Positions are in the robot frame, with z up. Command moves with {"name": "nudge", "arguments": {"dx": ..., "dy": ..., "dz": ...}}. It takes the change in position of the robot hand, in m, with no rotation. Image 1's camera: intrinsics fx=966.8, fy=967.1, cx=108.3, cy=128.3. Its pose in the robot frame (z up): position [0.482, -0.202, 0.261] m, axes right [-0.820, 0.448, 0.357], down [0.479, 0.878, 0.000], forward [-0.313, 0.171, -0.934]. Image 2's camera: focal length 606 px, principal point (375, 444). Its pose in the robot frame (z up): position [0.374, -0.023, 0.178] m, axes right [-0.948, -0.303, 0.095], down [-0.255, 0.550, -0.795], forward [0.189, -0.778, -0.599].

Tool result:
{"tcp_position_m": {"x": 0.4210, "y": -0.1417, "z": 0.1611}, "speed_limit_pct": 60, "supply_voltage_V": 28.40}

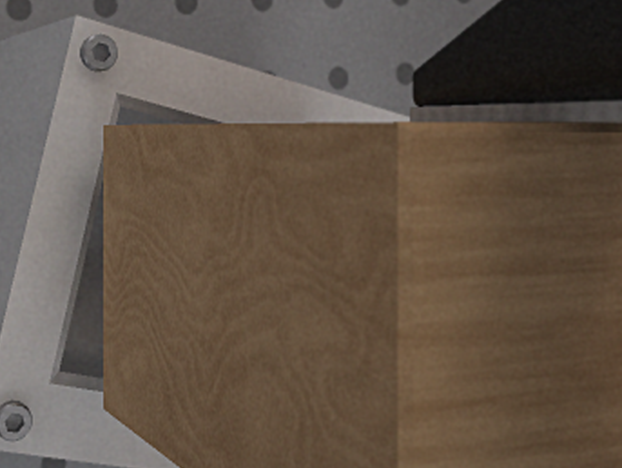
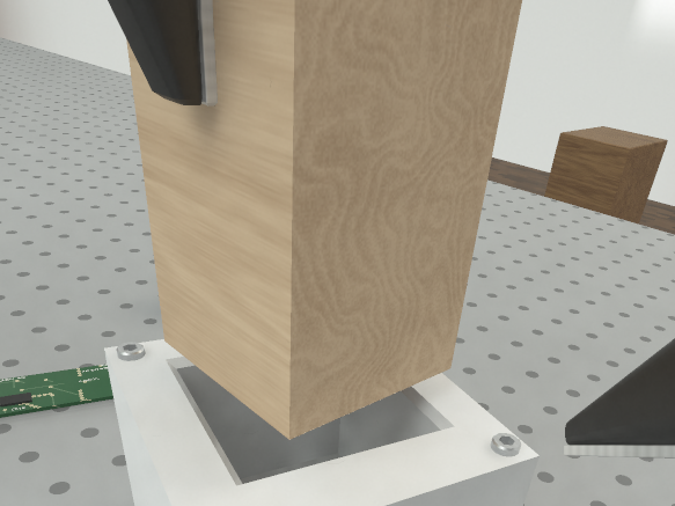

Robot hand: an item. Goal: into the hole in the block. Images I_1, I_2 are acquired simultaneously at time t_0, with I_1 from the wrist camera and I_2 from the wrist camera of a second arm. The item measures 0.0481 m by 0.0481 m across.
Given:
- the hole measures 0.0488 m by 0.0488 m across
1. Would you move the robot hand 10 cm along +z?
{"name": "nudge", "arguments": {"dx": 0.0000, "dy": 0.0000, "dz": 0.1000}}
